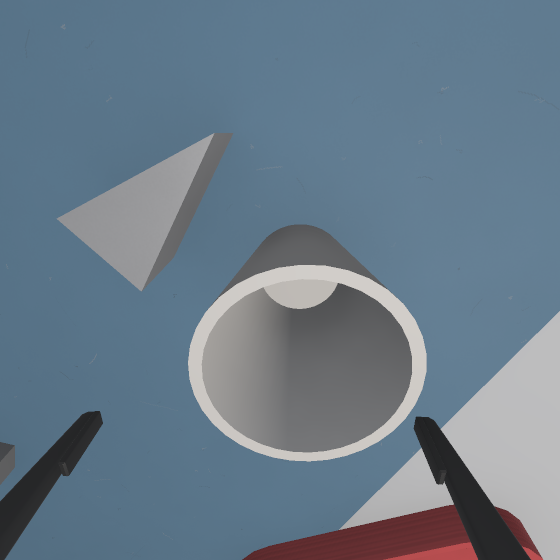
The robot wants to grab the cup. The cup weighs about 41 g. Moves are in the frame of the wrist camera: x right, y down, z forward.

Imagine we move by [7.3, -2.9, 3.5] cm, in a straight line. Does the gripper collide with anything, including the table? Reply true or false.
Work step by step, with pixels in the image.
Path of the gripper's tip: [256, 419] to [443, 312]
Height above the table: 6.8 cm to 2.3 cm
After 4.4 cm, a finger hits the cup at [223, 383].
Answer: true
